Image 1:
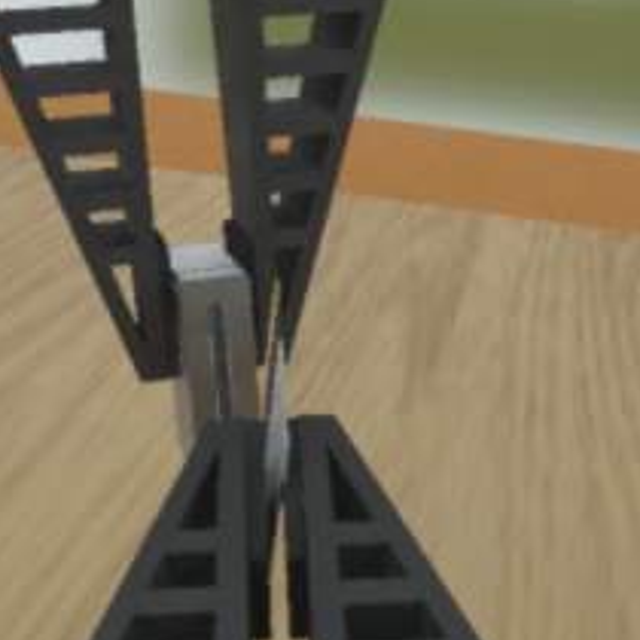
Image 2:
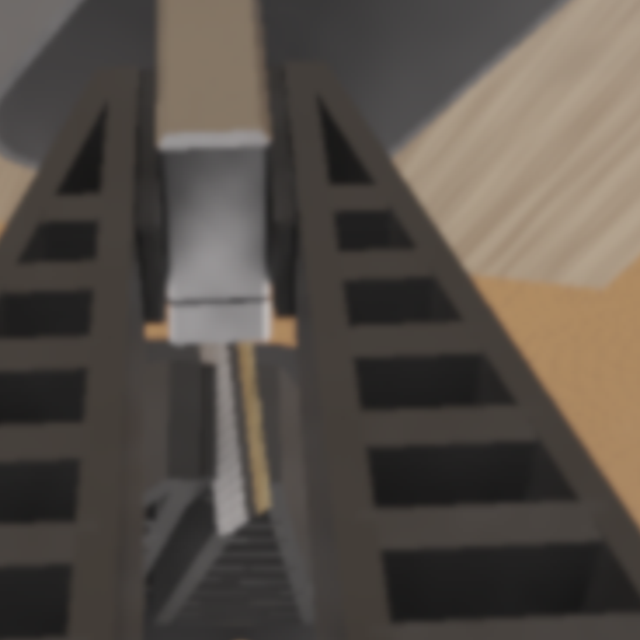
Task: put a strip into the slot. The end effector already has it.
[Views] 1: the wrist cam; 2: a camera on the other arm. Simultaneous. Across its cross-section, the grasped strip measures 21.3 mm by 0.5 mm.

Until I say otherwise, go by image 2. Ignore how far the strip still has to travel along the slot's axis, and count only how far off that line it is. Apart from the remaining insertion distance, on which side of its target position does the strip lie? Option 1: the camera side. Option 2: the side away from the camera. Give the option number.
1

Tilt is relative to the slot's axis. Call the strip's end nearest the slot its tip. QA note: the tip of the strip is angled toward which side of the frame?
Right

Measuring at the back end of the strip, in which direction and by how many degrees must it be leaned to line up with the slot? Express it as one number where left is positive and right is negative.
-11°

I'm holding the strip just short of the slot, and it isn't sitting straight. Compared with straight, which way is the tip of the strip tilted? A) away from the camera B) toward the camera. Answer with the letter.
B

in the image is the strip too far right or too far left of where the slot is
too far right

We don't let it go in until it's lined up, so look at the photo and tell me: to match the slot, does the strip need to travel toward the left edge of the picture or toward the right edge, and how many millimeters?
Toward the left edge, 3.4 mm
